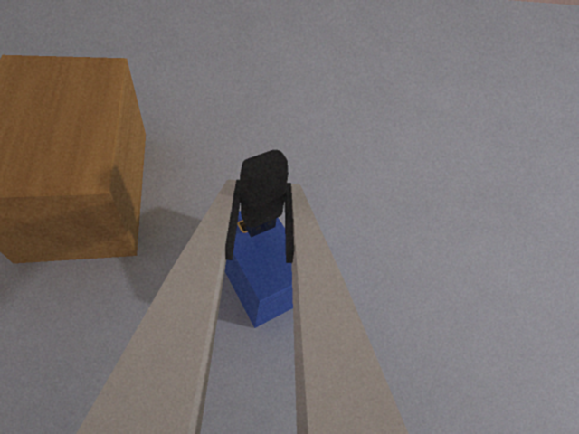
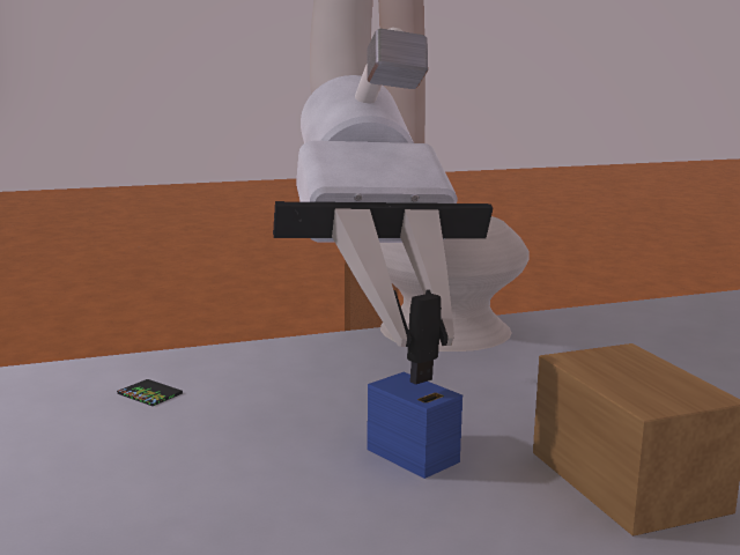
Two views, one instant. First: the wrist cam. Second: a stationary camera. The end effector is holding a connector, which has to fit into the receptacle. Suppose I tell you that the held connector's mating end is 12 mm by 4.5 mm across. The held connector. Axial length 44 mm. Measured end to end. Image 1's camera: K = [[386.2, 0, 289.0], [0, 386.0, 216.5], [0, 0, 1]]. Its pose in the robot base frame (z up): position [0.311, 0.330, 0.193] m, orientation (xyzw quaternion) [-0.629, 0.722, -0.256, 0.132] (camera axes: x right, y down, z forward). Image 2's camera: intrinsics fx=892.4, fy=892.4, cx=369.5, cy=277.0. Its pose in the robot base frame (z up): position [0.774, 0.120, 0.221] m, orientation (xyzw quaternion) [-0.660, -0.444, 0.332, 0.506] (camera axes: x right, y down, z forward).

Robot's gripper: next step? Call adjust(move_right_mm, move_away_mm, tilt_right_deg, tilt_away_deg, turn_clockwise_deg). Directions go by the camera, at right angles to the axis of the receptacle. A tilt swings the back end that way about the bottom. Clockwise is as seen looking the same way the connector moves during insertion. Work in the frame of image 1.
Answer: adjust(-3.6, 6.6, 2, 1, -1)
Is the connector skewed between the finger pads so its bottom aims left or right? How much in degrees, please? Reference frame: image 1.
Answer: 0 degrees
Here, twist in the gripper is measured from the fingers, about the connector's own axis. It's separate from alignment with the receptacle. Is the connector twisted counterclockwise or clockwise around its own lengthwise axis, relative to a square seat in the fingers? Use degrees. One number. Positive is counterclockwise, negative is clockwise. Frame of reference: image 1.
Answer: 30
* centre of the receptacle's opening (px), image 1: (253, 222)
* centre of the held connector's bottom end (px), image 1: (261, 228)
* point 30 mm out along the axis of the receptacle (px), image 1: (257, 182)
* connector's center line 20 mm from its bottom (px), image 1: (262, 203)
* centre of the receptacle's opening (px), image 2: (430, 397)
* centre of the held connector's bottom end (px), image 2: (421, 381)
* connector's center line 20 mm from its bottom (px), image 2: (423, 343)
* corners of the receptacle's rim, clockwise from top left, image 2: (418, 399), (435, 393), (442, 396), (425, 402)
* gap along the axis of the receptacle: 6.5 mm
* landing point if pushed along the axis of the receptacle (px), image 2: (420, 393)
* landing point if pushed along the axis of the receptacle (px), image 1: (260, 235)
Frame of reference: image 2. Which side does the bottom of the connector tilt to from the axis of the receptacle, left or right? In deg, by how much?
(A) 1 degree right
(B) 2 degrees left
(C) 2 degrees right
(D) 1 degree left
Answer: B
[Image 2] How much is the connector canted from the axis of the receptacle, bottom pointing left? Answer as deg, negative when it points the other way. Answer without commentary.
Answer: 2
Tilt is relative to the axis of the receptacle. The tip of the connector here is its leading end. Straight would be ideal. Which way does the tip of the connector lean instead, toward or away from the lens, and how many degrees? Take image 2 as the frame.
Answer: Toward the lens, 2°
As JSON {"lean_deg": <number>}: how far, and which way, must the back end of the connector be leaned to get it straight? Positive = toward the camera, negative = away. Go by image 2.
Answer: {"lean_deg": 2}
